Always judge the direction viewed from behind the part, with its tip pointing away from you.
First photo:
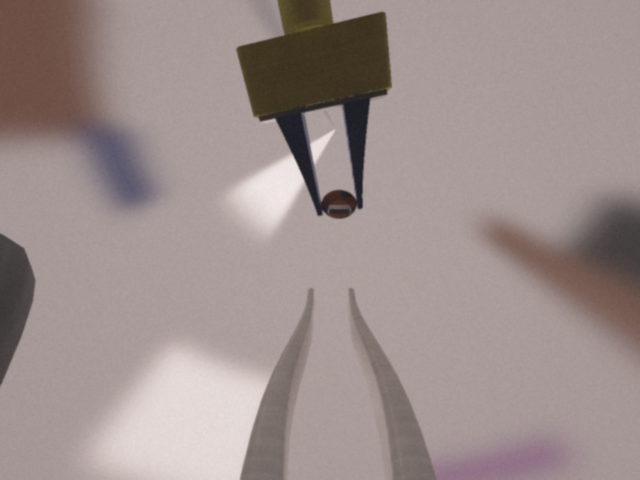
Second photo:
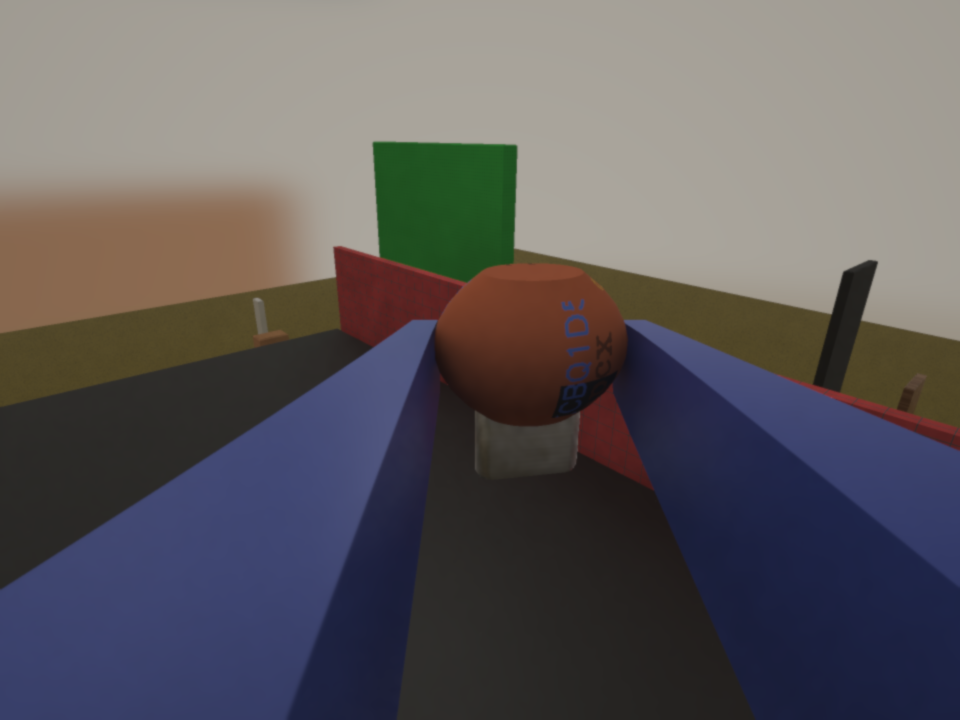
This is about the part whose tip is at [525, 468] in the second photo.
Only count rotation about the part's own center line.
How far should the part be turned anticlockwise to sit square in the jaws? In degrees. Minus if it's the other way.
-10.4
